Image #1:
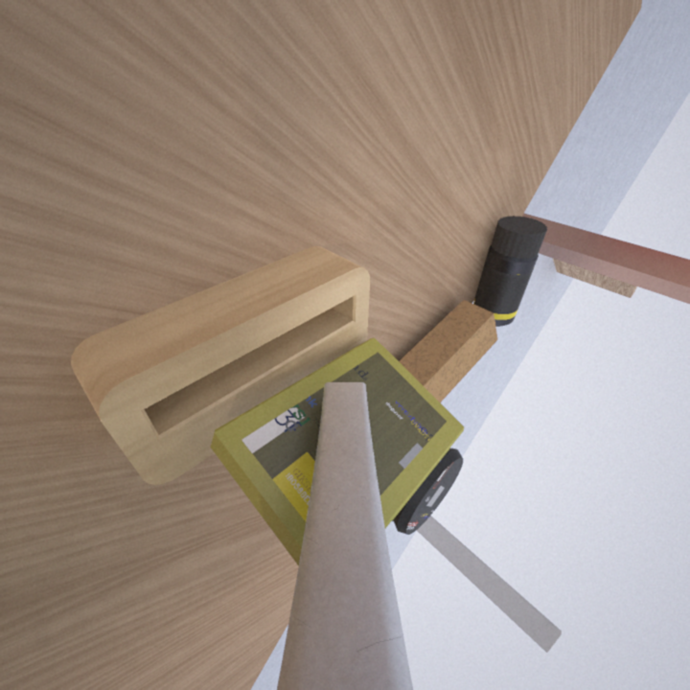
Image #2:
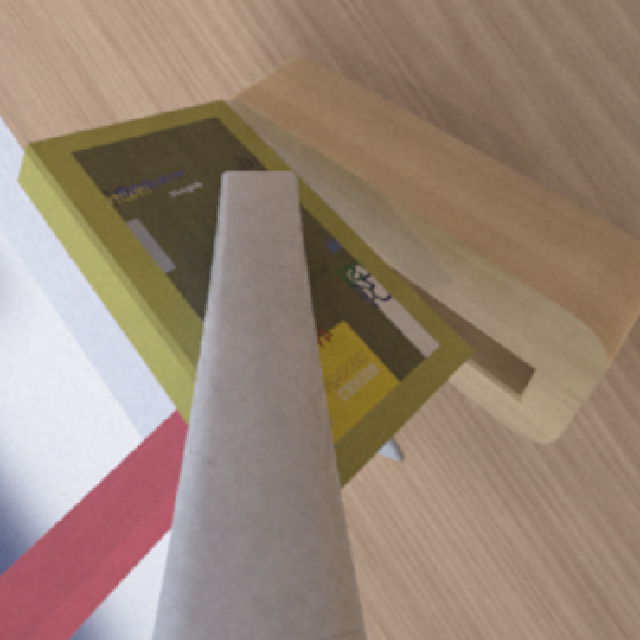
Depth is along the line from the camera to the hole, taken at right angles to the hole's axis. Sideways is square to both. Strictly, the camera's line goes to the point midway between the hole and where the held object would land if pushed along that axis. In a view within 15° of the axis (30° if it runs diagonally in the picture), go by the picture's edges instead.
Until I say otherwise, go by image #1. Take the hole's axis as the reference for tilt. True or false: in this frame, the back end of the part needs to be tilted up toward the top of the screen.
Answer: True

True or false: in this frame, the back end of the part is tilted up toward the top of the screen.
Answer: False

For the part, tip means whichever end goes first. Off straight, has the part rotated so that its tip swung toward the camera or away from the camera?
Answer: Toward the camera

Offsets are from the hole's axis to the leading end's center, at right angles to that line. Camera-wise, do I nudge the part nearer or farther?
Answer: nearer

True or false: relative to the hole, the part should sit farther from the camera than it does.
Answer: False

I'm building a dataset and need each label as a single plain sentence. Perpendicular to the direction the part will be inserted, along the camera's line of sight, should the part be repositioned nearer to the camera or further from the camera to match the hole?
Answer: It should be repositioned nearer to the camera.
